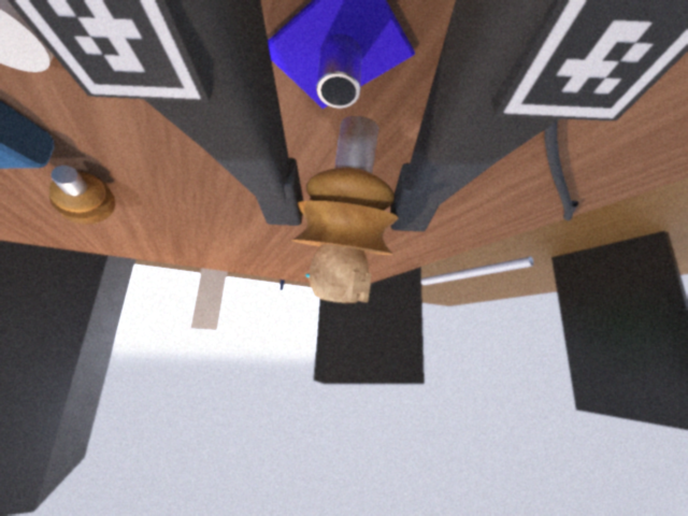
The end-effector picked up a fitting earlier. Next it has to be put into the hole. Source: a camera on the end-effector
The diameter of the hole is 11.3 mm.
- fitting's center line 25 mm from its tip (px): [347, 210]
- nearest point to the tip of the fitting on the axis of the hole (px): [335, 132]
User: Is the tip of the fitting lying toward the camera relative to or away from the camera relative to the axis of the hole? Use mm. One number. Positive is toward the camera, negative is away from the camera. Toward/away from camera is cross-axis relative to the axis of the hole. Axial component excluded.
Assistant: 4
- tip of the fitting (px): [359, 125]
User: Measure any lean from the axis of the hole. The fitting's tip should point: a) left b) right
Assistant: a
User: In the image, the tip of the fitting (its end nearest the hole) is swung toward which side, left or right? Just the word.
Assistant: right
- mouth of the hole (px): [338, 92]
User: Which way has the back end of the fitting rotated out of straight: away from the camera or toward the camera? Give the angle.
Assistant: Away from the camera, 16°
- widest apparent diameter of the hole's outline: 36 px
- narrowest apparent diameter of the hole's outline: 29 px
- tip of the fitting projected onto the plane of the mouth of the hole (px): [361, 83]
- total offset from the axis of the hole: 8 mm
